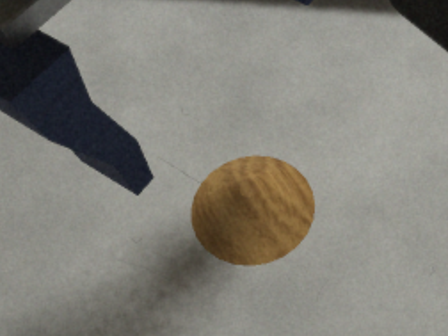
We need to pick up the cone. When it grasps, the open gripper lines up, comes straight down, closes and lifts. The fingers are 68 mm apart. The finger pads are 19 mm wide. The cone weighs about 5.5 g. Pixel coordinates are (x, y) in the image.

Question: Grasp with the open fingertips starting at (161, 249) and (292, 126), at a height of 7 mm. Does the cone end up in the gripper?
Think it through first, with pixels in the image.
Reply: Way in: clear.
The fingers overlap it by 7 mm from their tips.
They meet a corner or a slope.
That's too steep for friction to hold.
Answer: No.
